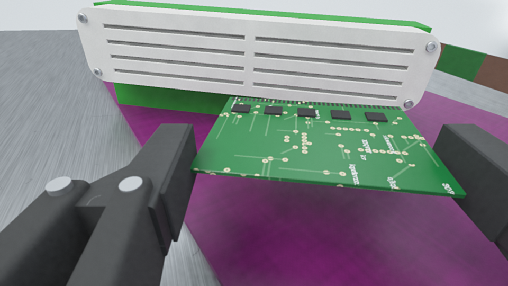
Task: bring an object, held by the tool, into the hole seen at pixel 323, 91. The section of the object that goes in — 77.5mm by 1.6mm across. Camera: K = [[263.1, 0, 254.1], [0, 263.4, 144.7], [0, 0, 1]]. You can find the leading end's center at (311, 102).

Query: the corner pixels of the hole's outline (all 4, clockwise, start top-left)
(255, 83), (394, 96), (393, 100), (255, 86)
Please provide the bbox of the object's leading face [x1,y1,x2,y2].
[233, 96, 395, 109]
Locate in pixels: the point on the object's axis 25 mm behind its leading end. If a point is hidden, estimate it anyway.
(313, 129)
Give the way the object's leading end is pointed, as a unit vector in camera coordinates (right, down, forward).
[0.14, -0.54, 0.83]
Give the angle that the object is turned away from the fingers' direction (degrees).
8
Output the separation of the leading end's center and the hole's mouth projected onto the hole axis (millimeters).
25
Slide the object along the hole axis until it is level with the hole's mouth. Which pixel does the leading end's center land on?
(309, 84)
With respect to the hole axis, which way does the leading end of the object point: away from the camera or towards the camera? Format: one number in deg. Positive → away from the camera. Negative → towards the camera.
0
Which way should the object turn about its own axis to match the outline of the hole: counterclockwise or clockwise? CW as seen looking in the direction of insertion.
Clockwise
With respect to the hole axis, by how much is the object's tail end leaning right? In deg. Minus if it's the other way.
0
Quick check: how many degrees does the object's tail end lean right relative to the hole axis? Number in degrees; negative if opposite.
0
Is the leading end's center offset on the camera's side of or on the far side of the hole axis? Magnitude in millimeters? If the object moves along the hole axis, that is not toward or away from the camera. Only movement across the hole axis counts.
5 mm to the camera's side
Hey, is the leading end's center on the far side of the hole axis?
No
